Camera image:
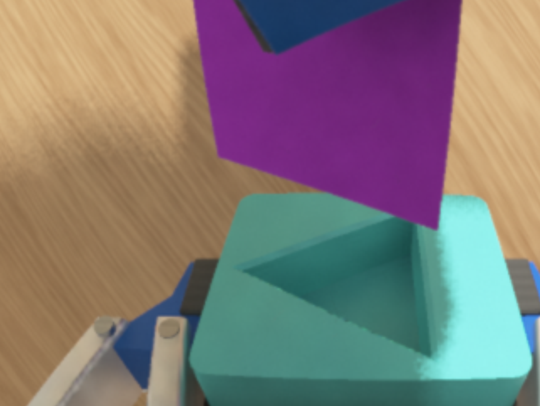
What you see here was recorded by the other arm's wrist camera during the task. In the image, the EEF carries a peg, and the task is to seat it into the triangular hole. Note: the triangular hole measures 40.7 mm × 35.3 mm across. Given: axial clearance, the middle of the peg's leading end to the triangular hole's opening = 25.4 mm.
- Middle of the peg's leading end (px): [353, 154]
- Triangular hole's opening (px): [361, 268]
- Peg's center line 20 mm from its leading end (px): [352, 29]
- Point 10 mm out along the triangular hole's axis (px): [361, 227]
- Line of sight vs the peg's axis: 60 degrees
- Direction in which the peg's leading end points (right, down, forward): [0.00, 0.74, 0.67]
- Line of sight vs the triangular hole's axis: 47 degrees
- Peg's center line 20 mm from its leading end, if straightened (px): [352, 29]
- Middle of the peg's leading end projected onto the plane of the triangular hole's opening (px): [355, 272]

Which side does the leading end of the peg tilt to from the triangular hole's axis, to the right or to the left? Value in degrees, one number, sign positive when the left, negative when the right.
0

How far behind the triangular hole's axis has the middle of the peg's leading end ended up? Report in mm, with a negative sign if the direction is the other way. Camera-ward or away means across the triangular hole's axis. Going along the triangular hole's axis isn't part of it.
-1.3
